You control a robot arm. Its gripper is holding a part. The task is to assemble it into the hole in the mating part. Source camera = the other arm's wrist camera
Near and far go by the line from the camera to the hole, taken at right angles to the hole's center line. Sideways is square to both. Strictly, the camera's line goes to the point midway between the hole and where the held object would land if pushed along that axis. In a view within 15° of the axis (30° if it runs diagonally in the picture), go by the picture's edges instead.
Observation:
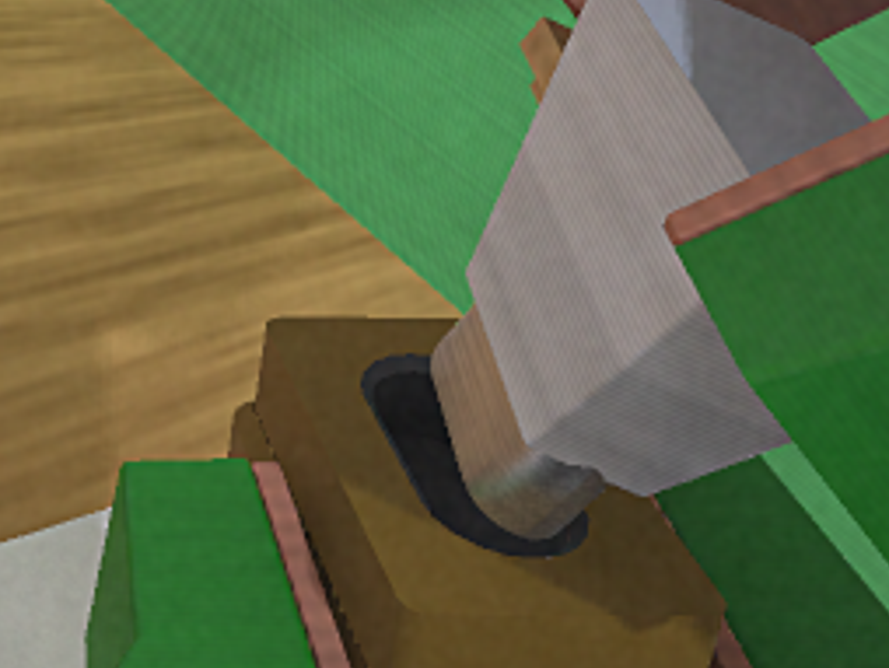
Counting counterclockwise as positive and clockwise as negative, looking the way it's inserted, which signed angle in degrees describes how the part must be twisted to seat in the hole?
7°
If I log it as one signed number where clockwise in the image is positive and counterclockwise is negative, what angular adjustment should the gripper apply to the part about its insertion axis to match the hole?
-7°
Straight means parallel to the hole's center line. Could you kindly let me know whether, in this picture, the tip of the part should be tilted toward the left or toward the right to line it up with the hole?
The tip should be tilted toward the right.
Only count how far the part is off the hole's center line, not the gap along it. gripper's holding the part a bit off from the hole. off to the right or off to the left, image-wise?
to the right
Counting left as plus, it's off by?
-1.1 mm
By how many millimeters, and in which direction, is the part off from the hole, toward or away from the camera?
1.9 mm toward the camera
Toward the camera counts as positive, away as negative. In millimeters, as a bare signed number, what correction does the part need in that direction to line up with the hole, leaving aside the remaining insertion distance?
-1.9
